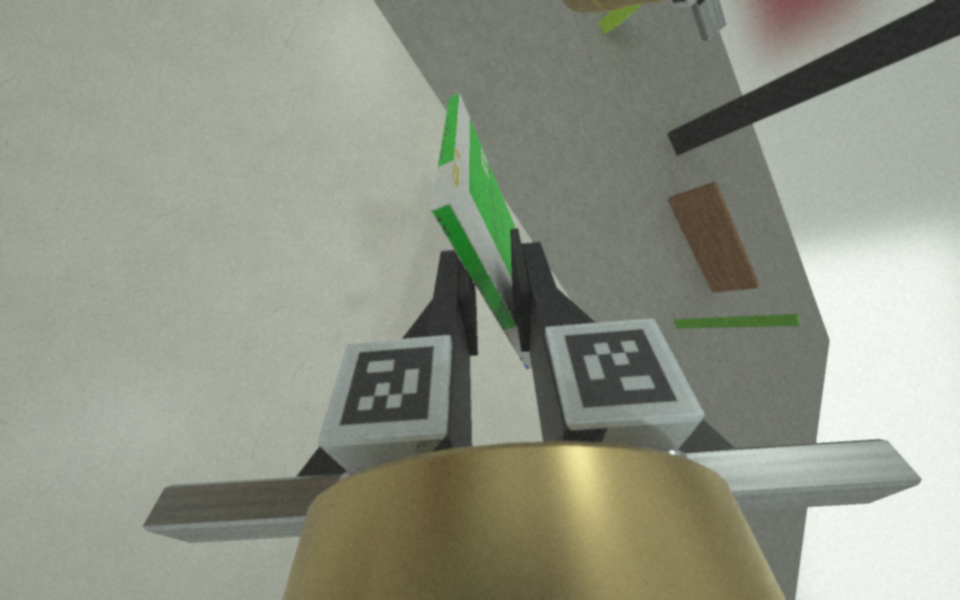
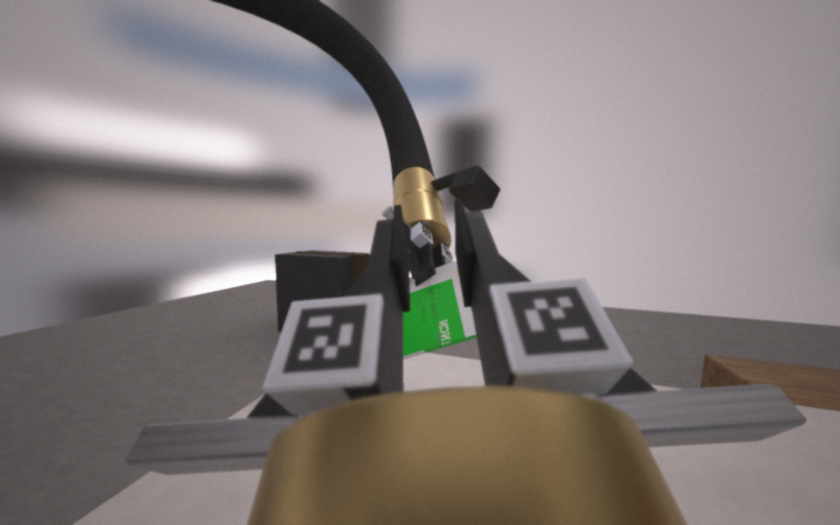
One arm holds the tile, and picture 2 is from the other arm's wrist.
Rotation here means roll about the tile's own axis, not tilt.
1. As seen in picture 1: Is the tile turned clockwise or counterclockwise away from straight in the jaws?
Counterclockwise

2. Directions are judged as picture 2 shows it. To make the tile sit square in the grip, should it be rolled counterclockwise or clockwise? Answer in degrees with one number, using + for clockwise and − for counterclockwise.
-18.1

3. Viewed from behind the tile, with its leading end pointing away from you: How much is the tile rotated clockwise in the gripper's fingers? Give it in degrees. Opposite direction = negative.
-18.1

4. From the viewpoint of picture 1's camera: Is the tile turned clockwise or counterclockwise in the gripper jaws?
Counterclockwise
